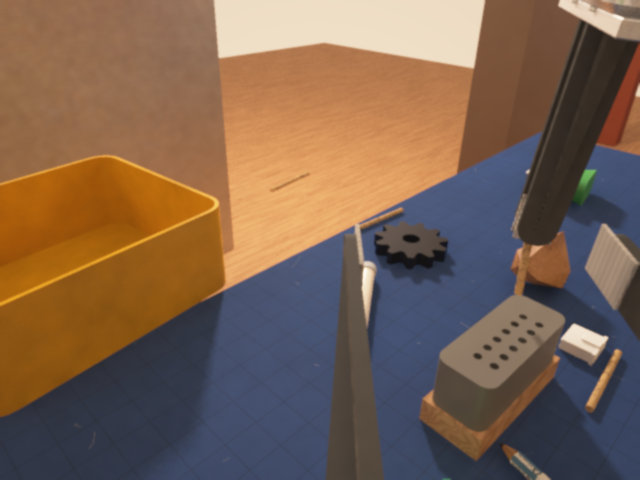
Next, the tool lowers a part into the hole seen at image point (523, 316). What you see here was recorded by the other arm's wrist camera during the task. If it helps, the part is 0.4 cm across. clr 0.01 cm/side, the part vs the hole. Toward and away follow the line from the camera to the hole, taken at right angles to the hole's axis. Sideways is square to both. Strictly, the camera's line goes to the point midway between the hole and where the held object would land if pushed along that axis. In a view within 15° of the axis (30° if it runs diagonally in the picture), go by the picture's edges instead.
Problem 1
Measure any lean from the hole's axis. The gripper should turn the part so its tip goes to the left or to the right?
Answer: So the tip goes to the left.
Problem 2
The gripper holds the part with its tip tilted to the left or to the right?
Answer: The tip is tilted to the right.
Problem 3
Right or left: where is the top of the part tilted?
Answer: left
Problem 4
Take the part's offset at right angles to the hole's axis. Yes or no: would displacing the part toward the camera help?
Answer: Yes
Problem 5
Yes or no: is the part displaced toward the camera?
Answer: No
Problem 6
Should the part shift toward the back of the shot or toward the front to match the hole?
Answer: Toward the front
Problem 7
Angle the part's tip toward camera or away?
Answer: away
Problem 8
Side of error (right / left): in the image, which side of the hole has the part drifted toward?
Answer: Left
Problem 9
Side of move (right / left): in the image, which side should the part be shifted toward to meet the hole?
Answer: Right
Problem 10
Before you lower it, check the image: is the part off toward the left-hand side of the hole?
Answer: Yes
